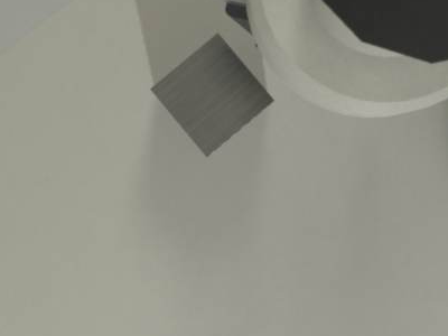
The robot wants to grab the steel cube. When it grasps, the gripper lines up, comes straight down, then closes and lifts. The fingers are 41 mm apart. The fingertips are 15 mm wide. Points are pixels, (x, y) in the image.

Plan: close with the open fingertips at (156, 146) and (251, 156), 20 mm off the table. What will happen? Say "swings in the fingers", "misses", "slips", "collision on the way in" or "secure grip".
slips
